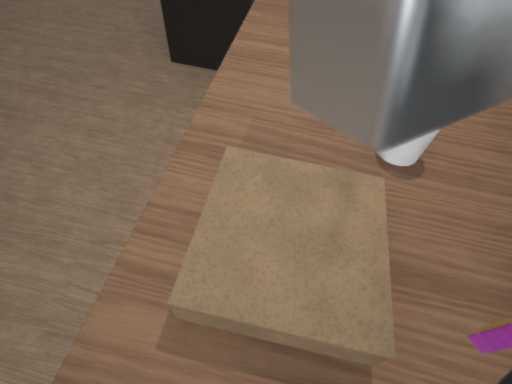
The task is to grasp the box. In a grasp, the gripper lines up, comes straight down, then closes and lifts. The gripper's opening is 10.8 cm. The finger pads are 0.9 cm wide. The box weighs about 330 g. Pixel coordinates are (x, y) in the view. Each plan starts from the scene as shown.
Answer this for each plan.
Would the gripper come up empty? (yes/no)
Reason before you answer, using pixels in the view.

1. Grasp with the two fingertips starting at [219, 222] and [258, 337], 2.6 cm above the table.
Way in: a finger hits the box at [213, 211].
Answer: yes

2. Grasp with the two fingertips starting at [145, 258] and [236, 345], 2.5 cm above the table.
Way in: clear.
The fingers overlap it by 2.0 cm from their tips.
They meet a corner or a slope.
That's too steep for friction to hold.
Answer: yes
